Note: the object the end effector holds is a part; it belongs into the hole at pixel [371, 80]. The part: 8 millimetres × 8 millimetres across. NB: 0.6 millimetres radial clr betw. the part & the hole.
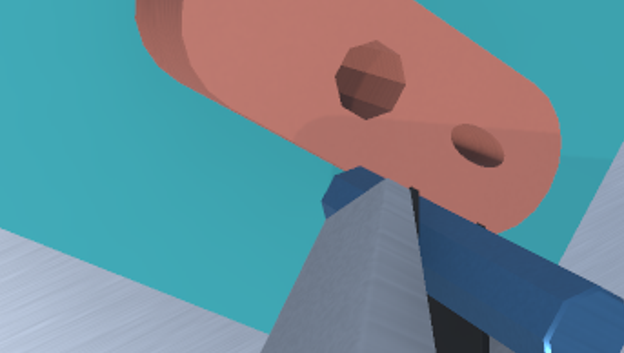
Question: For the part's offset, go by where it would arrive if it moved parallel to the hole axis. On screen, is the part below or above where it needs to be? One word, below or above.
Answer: below

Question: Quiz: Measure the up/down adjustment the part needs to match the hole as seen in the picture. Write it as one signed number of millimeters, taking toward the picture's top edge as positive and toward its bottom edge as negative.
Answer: +14.1 mm

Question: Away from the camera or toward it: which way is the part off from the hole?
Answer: toward

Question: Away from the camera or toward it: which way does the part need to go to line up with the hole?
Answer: away
